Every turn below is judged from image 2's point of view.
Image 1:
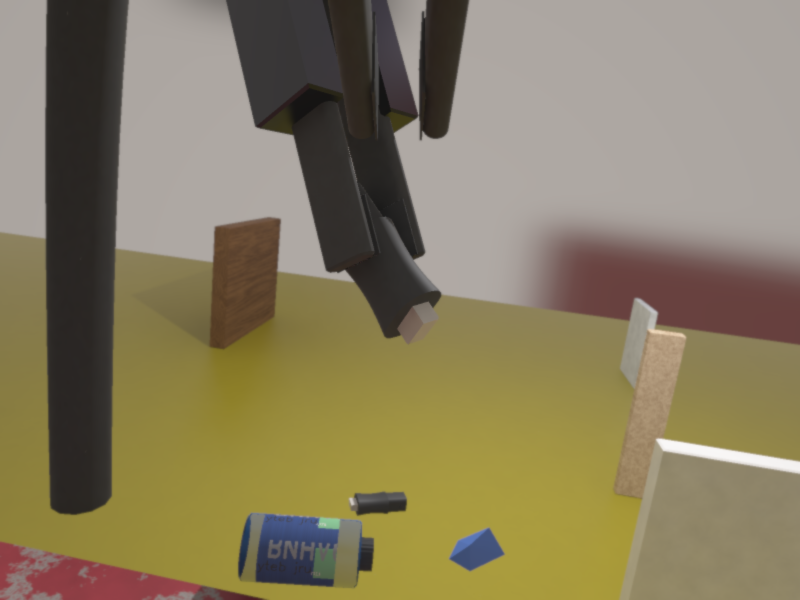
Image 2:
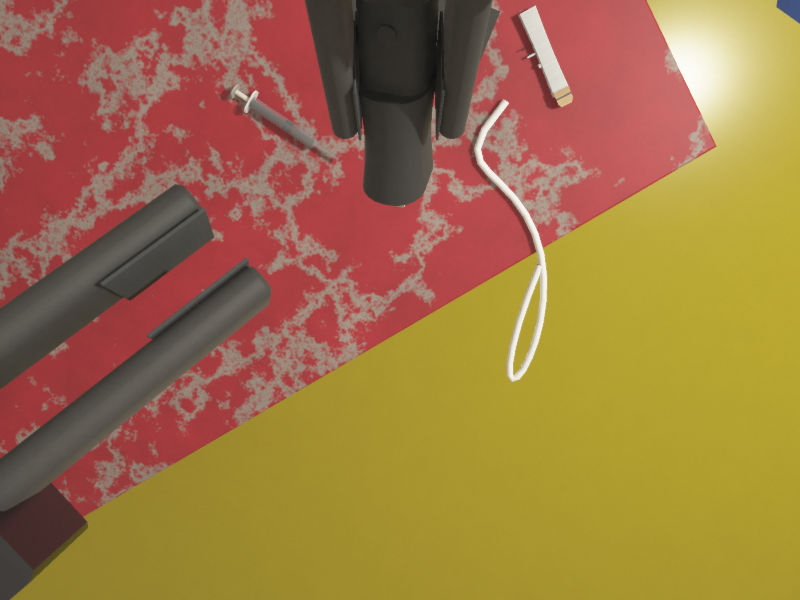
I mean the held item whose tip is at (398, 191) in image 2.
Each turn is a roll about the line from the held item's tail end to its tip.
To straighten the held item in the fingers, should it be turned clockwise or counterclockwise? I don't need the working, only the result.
Counterclockwise
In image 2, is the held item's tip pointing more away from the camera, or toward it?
Away
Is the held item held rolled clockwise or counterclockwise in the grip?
Clockwise
